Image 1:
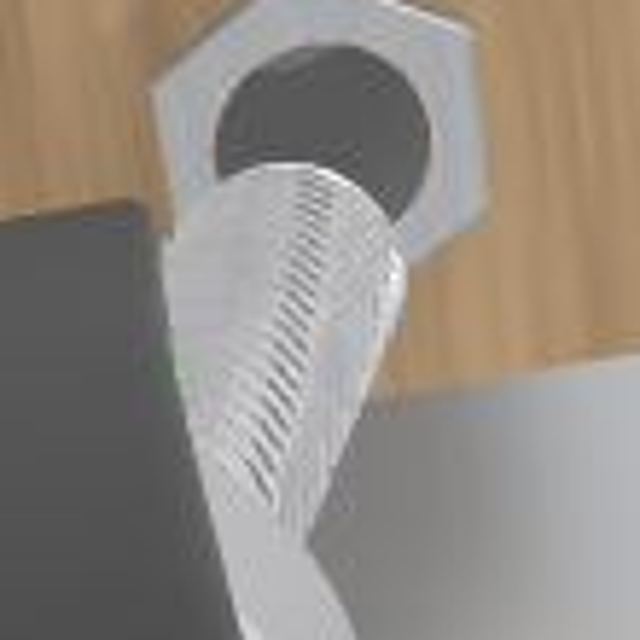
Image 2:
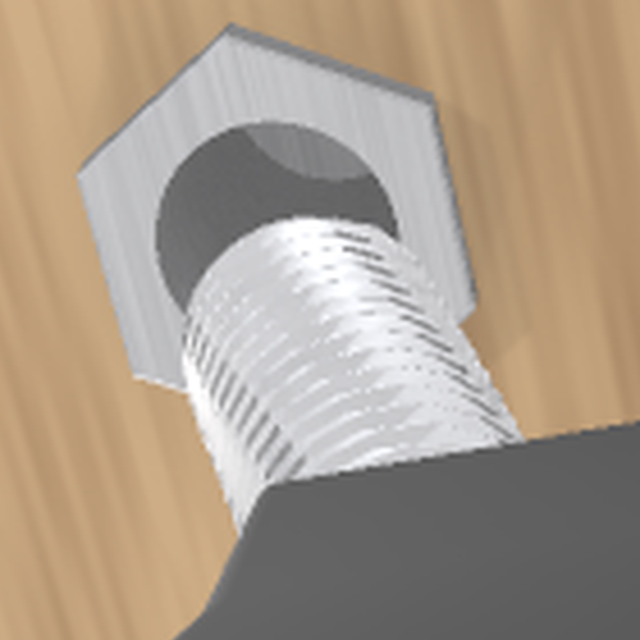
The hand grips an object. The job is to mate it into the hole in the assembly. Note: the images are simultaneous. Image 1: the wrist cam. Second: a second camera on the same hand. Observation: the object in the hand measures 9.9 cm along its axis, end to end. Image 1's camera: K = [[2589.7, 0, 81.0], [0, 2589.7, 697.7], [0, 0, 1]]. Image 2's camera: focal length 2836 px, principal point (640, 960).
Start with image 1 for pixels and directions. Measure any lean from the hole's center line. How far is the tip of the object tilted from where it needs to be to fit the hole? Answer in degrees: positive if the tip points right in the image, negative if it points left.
+12°
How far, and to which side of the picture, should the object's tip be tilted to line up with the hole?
12° to the left
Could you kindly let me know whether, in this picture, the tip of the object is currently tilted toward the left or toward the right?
The tip is tilted toward the right.
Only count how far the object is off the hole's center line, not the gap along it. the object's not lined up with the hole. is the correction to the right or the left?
to the right
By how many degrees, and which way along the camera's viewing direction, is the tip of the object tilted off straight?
7° away from the camera
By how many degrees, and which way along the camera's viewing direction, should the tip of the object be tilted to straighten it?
7° toward the camera
